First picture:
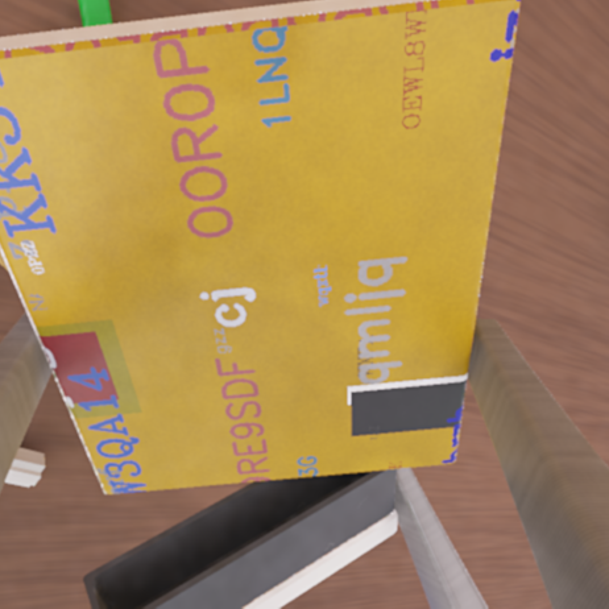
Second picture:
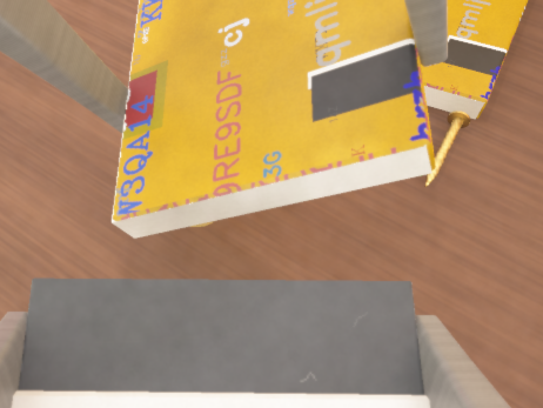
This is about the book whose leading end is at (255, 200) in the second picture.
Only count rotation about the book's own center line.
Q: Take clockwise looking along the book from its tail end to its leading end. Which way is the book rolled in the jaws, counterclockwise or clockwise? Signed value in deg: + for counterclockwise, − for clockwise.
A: 2
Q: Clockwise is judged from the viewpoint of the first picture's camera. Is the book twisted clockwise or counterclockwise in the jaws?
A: Counterclockwise
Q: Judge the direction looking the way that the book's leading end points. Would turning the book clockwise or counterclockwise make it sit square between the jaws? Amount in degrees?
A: Clockwise, 2 degrees
